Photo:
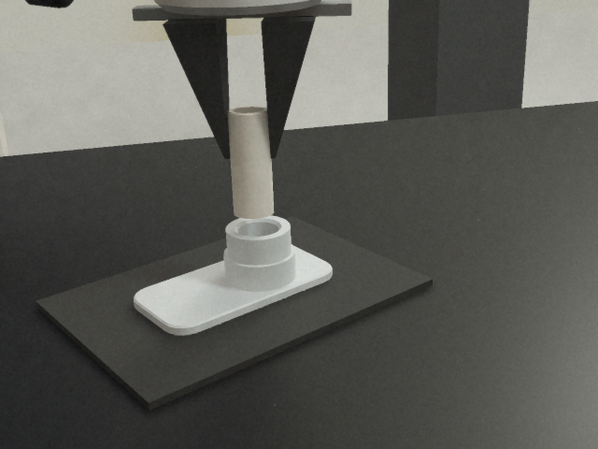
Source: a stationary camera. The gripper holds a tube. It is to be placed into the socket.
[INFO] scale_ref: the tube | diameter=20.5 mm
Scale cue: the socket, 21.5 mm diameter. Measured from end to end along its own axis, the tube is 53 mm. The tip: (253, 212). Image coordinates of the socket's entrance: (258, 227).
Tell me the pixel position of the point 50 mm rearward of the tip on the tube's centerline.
(248, 115)

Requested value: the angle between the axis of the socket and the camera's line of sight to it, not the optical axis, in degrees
67°

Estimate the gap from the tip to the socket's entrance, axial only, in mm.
10 mm

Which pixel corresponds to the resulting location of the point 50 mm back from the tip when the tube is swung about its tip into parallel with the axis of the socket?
(248, 117)

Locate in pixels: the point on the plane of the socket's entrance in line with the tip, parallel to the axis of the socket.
(254, 229)

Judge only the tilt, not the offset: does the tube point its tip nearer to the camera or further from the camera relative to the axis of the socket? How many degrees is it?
nearer, 4°

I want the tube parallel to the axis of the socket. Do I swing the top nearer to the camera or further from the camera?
nearer

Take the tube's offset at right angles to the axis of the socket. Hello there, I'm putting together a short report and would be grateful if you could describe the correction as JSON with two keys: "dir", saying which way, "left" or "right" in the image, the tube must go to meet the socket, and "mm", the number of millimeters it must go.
{"dir": "right", "mm": 2}

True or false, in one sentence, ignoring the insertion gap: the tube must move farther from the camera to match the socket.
True, it must move farther from the camera.

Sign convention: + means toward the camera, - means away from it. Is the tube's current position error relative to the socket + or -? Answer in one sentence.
The error is +.

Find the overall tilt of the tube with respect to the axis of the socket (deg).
4°
